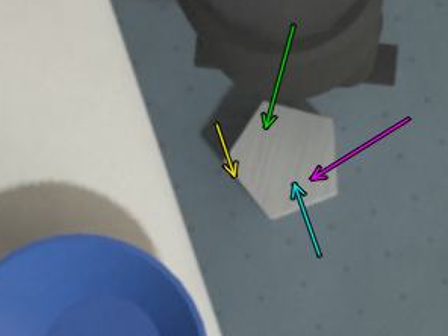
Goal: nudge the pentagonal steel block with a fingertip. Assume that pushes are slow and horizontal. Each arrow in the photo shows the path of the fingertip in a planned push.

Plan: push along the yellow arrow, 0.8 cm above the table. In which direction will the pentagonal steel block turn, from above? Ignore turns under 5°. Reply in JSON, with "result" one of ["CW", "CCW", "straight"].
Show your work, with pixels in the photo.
The push goes from (216, 124) to (234, 175).
In the photo, it goes mostly down.
The center of mass is at (286, 161).
The push's line passes left of the center of mass.
Pushing down, left of the center of mass, turns it counterclockwise.
Answer: {"result": "CCW"}
